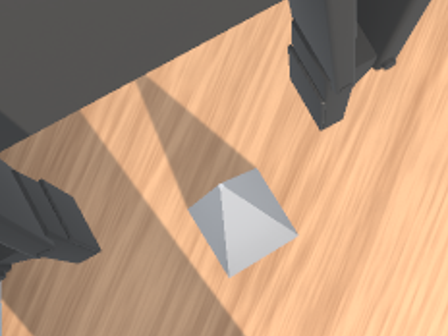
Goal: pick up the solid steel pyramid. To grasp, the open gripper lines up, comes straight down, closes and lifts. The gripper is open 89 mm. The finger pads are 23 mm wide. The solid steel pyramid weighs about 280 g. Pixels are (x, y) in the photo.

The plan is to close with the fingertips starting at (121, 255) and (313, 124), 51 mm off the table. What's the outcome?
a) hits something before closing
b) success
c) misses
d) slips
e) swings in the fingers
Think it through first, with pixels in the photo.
Way in: clear.
The fingers overlap it by 20 mm from their tips.
Width at the pads: 11 mm
Once gripped, the pads press on it about 15° from head-on.
Weight: about 280 g
Center of mass: (238, 214), 0 mm horizontally from the middle of where it's gripped
The pads can hold that.
Answer: b
